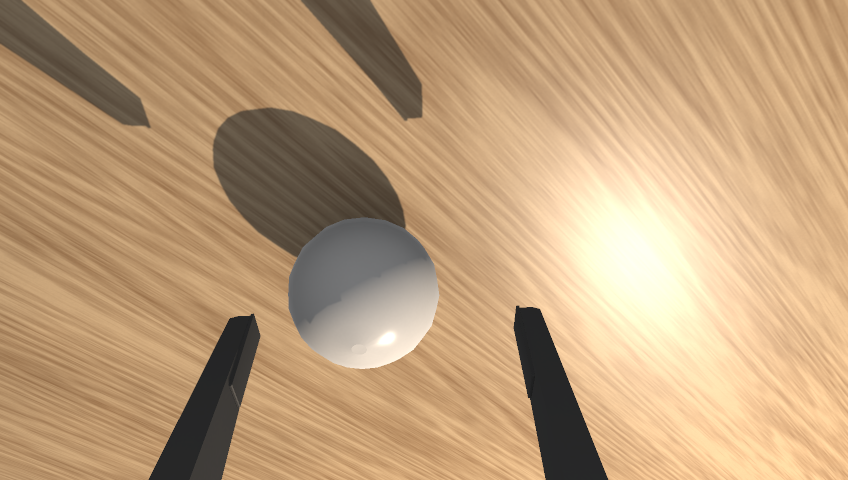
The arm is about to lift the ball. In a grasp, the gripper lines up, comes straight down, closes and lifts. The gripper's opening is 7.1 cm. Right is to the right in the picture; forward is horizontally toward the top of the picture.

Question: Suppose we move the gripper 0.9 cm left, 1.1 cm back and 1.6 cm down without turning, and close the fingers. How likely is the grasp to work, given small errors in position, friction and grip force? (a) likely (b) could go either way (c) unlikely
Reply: b
